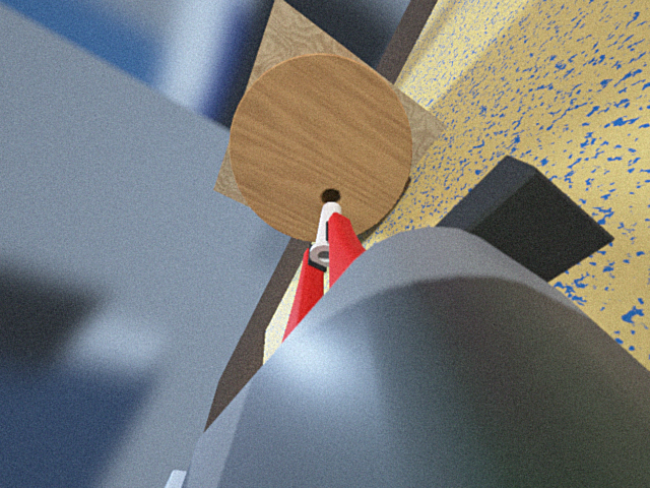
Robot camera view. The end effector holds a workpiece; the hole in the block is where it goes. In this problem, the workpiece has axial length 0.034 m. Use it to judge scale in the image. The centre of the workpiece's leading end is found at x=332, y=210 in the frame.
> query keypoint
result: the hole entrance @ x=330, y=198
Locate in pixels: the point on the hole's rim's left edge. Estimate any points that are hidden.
x=321, y=199

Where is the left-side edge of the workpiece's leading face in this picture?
x=322, y=210

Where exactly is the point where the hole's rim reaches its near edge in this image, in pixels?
x=330, y=189

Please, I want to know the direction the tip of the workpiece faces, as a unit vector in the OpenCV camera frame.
[0.11, -0.71, 0.70]

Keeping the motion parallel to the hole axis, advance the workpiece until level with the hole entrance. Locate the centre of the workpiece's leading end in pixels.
x=331, y=199

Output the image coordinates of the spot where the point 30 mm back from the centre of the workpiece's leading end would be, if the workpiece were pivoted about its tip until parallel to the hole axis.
x=333, y=240

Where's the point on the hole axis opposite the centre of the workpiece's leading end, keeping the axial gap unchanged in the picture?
x=331, y=209

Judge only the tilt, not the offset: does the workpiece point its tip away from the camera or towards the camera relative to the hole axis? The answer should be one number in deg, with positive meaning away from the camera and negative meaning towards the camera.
-10

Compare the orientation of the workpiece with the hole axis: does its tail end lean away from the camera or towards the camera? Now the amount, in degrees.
Away, 10 degrees

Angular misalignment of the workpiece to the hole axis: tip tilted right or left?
Right

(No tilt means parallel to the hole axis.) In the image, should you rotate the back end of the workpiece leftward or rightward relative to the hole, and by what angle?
Rightward, 7°
